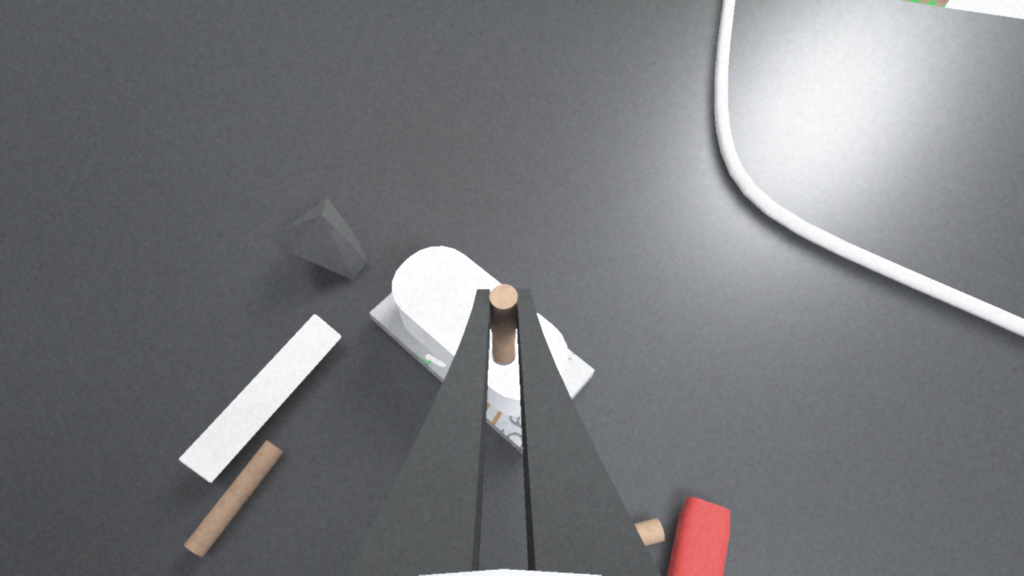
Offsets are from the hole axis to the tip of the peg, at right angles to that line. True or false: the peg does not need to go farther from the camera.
False
